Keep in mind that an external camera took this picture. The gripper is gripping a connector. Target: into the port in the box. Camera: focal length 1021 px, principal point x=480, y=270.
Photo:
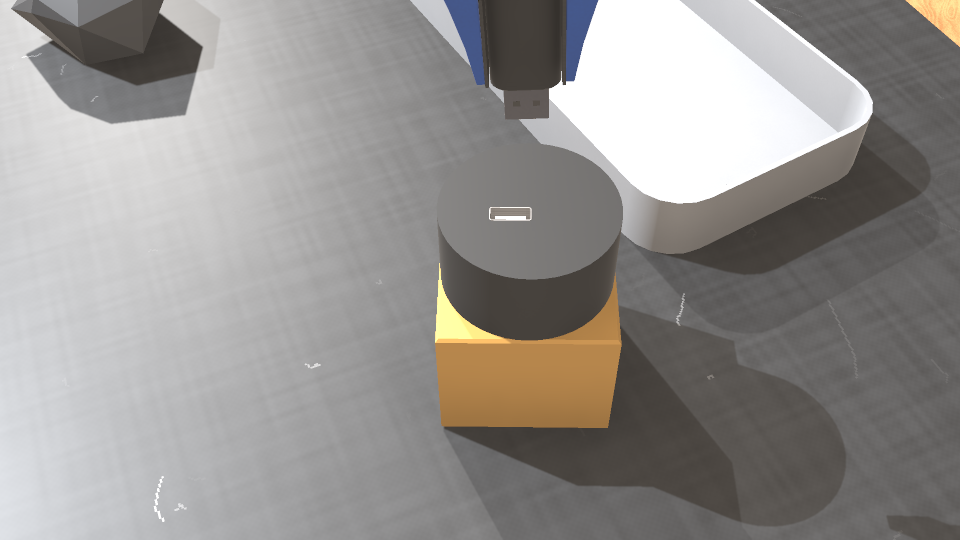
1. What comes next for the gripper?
Tilt the connector's tail end 3.0 deg right, pivoting on its leading end. Shift the connector 4 mm left and 4 mm farther from the camera. Then slide it straight in.
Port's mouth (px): x=510, y=213
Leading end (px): x=527, y=114
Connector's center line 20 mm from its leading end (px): x=524, y=55
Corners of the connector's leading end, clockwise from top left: x=505, y=109, x=548, y=107, x=549, y=118, x=505, y=120
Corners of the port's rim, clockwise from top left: x=490, y=207, x=530, y=208, x=530, y=219, x=490, y=219
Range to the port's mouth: 31.7 cm
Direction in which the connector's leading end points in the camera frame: [0.06, 0.65, 0.76]
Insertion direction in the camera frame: [0.01, 0.64, 0.77]
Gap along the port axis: 45 mm
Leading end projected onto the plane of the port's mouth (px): x=523, y=224
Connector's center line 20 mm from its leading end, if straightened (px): x=528, y=55
